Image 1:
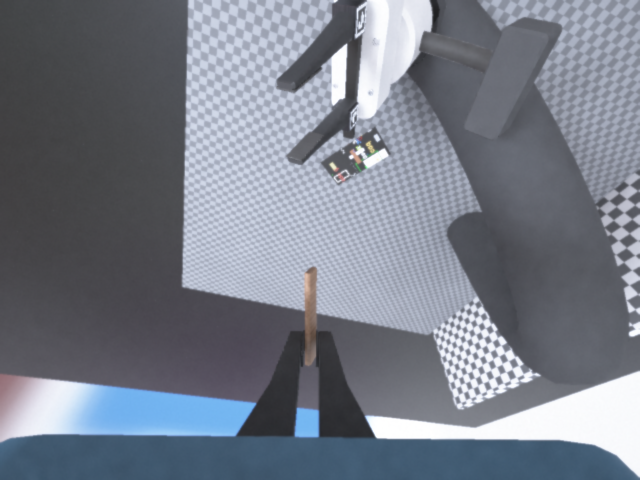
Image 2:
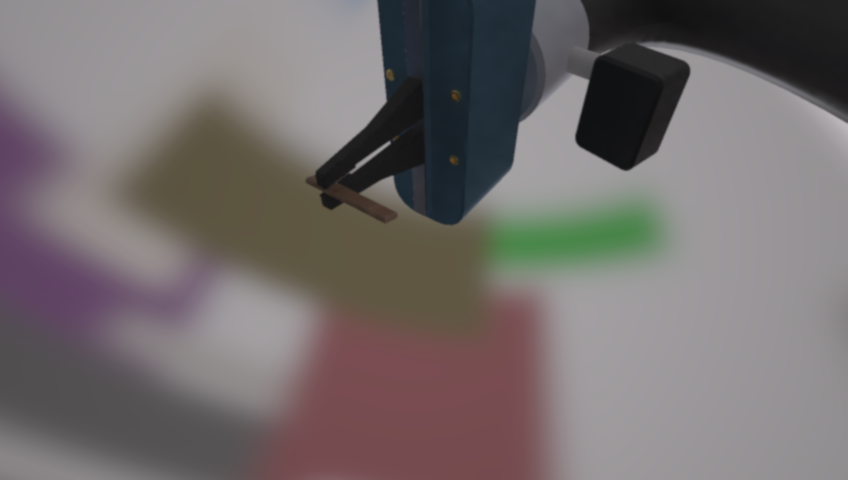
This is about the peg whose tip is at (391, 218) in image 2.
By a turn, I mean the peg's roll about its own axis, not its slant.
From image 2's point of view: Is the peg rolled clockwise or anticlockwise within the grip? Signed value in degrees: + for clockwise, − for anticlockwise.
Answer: +20
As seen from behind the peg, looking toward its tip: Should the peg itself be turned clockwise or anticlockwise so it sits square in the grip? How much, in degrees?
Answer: 20° clockwise
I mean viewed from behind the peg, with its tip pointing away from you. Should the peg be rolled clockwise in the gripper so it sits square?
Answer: yes
